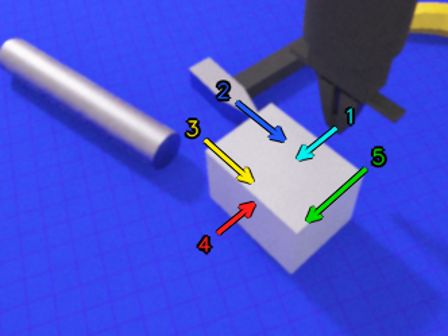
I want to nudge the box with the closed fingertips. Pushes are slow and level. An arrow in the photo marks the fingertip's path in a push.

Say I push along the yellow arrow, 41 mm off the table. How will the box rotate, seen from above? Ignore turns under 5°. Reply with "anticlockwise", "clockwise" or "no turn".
anticlockwise
